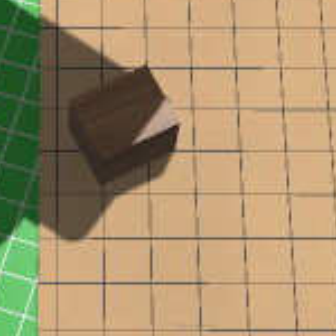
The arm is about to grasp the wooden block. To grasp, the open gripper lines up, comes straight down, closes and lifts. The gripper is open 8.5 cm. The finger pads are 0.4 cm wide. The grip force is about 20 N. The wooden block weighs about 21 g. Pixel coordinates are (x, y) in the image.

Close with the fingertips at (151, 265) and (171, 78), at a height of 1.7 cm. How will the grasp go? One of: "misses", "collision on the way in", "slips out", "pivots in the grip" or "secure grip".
slips out
